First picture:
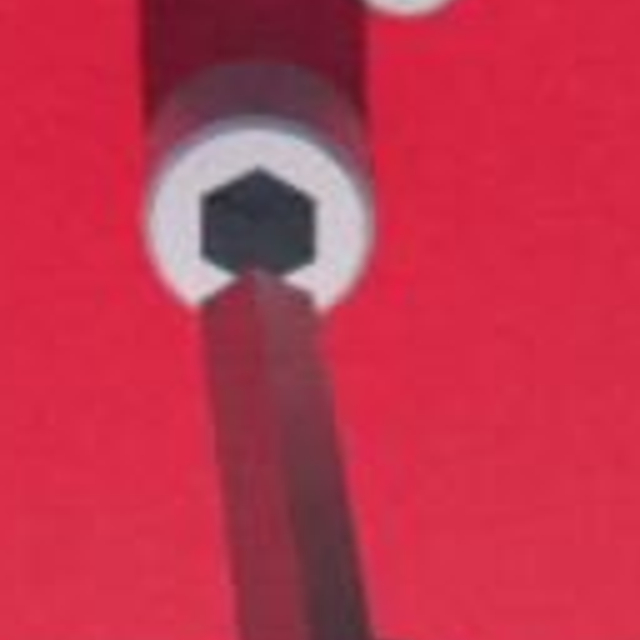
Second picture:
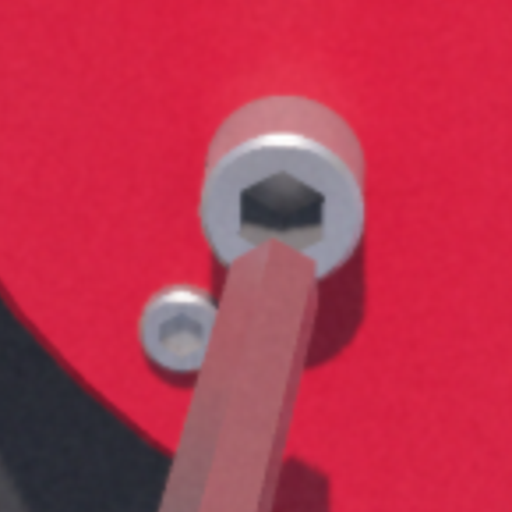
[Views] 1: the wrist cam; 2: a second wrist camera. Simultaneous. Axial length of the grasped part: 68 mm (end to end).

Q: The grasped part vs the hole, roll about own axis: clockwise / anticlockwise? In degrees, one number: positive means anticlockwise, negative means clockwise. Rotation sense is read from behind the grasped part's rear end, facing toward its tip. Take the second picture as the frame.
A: 5
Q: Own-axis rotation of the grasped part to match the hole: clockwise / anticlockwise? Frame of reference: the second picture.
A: clockwise
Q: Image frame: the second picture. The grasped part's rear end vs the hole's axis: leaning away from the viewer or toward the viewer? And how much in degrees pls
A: 0°
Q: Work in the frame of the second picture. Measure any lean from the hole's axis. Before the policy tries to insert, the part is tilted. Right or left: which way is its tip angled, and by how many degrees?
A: Right, 4 degrees
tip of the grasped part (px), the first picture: [257, 324]
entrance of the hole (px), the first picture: [258, 228]
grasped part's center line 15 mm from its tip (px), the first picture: [285, 514]
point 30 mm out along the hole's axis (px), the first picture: [255, 601]
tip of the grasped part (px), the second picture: [275, 280]
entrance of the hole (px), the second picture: [281, 215]
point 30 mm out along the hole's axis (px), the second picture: [258, 468]
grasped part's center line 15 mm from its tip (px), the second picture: [243, 404]
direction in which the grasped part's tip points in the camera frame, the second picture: [0.09, -0.55, 0.83]
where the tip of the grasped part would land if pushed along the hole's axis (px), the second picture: [281, 215]
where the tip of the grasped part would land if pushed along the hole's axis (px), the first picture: [258, 228]
